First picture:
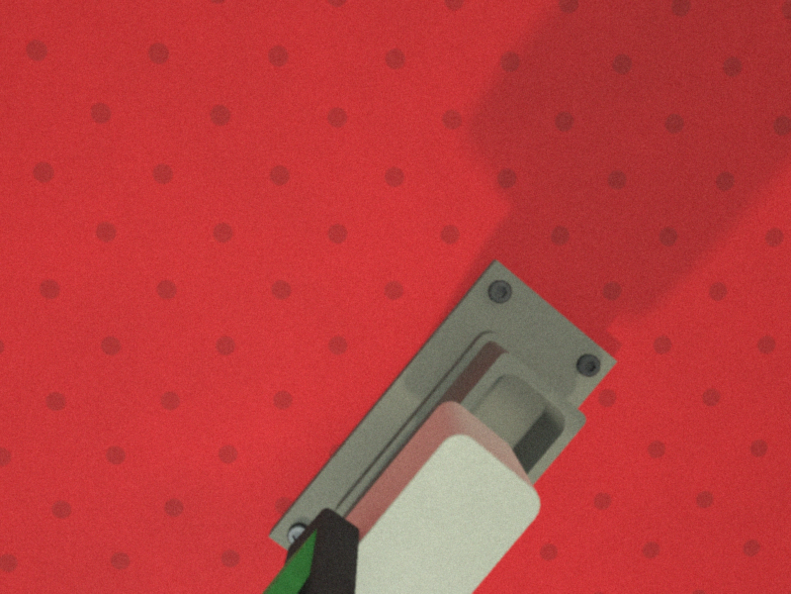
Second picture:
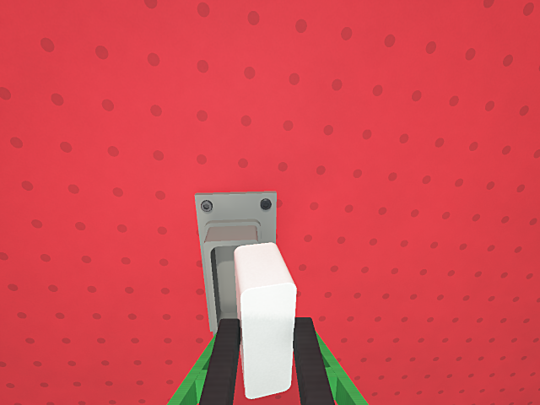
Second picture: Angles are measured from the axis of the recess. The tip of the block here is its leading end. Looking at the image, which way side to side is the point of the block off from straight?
Left
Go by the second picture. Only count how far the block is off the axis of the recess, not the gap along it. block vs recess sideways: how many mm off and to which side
10.3 mm, right
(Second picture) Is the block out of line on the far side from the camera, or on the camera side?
On the camera side, 10.4 mm.
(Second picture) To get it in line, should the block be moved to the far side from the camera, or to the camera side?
To the far side from the camera, 10.4 mm.
